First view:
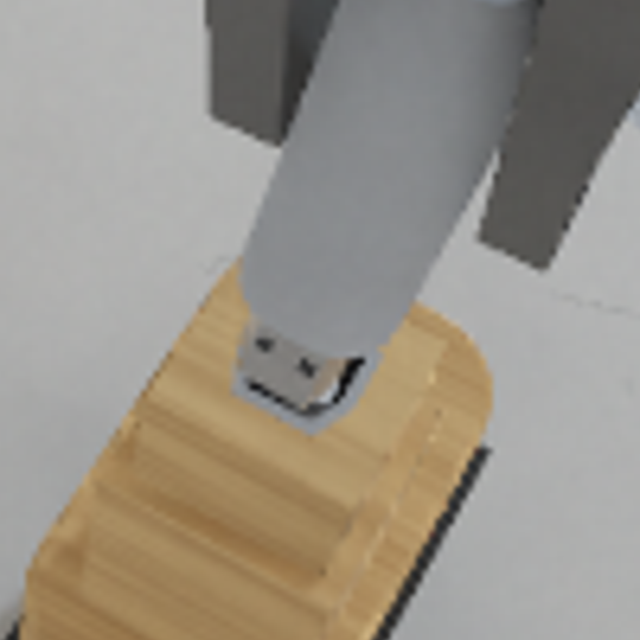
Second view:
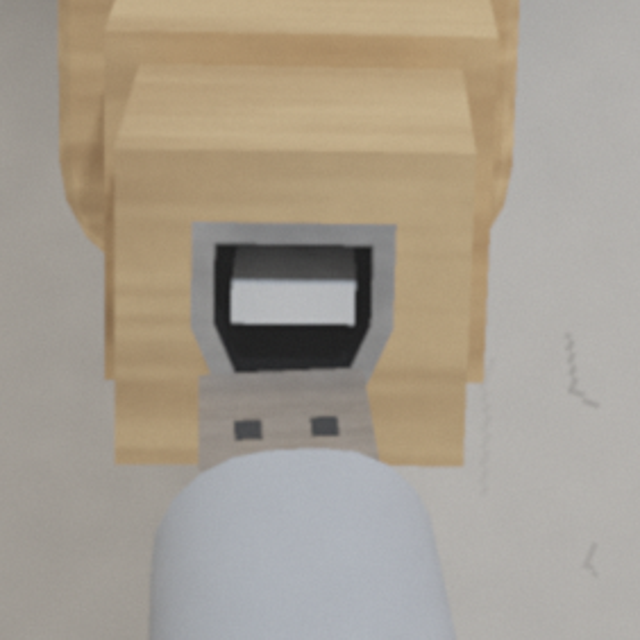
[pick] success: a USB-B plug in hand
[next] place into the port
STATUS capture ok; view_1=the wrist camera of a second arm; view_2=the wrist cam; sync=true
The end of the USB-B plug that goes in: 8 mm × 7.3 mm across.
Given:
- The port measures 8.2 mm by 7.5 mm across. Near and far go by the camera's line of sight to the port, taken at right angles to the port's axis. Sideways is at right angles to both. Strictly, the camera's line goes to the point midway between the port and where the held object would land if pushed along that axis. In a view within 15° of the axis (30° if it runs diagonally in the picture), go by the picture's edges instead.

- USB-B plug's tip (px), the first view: (290, 355)
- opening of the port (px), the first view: (300, 369)
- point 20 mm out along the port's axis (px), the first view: (345, 227)
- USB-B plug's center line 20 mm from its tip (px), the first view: (356, 216)
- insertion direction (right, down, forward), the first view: [-0.02, 0.49, 0.87]
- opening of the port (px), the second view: (292, 310)
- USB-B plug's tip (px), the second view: (280, 436)
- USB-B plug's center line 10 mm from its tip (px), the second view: (291, 551)
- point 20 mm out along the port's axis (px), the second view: (280, 521)
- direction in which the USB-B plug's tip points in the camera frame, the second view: [-0.13, -0.22, 0.97]
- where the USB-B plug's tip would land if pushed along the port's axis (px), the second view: (284, 371)
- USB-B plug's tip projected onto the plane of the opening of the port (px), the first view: (276, 399)
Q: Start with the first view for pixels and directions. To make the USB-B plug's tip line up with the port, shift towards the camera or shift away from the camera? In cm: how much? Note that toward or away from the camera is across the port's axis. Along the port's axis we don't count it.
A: 0.33 cm away
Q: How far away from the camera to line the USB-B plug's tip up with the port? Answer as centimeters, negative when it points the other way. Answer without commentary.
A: 0.33
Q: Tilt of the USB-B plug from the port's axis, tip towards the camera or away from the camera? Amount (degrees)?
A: 1° away
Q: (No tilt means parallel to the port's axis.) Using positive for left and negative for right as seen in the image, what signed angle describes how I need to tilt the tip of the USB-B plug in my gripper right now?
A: -4°
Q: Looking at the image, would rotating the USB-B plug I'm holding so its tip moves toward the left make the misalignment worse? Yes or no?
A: Yes
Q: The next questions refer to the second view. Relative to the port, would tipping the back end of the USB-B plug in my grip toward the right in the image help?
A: No
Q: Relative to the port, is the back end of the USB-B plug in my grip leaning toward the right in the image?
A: Yes
